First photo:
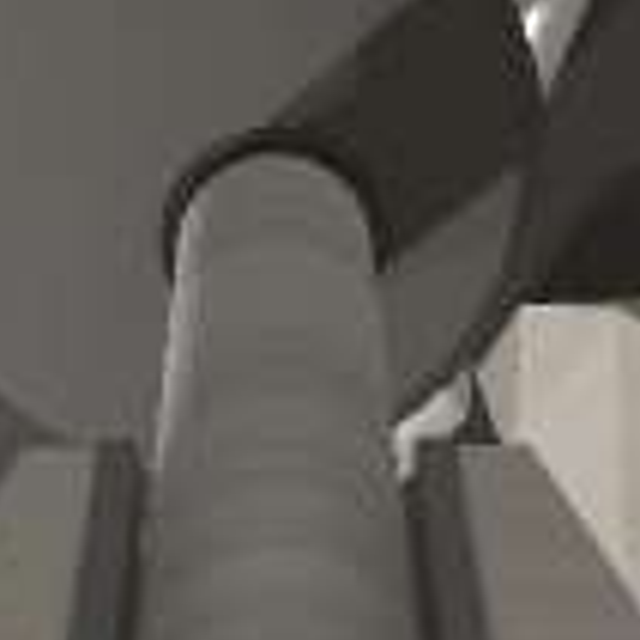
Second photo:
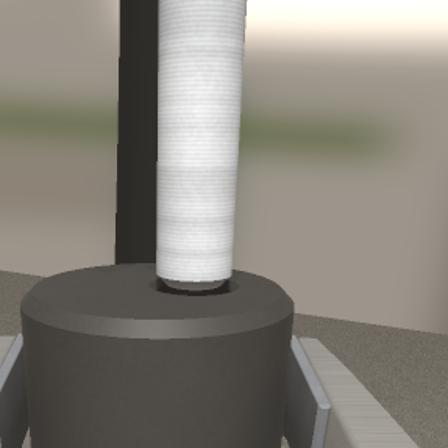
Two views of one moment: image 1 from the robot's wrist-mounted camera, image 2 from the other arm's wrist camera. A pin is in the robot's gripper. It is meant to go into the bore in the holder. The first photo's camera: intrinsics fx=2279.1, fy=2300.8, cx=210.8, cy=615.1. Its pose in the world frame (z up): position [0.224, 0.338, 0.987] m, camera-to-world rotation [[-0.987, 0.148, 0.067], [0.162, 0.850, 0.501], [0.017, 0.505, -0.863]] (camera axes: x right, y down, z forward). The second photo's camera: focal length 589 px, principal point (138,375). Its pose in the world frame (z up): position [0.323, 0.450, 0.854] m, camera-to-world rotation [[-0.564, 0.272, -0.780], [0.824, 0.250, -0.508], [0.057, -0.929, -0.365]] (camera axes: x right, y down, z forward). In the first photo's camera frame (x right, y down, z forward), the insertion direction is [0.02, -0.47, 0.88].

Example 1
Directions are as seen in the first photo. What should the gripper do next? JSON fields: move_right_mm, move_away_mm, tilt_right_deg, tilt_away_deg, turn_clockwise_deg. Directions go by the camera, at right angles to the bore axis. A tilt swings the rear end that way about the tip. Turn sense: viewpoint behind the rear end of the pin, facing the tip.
{"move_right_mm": 0.0, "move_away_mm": 0.0, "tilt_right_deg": 0, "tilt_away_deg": 0, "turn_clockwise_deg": 0}

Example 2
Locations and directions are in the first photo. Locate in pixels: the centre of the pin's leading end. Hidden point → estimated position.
(274,240)

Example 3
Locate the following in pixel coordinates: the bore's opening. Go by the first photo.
(274,240)

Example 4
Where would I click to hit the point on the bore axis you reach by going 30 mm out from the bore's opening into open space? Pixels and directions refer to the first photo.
(275,399)

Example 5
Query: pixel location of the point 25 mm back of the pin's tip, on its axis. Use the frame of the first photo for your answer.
(275,369)

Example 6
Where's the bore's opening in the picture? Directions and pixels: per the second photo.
(193,285)

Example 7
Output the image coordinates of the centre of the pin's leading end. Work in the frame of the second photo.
(193,284)

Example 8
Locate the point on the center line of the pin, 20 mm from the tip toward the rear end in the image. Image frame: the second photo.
(197,169)

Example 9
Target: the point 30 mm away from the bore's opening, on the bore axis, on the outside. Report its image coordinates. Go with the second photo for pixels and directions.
(199,107)

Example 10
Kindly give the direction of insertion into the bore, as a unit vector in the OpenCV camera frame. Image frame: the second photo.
[0.00, 0.93, 0.36]

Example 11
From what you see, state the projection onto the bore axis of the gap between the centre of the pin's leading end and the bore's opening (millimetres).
0.2

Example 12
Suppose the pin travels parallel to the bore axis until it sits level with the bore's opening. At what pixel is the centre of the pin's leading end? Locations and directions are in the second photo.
(193,285)

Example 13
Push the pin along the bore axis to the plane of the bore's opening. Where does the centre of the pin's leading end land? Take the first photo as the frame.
(274,239)
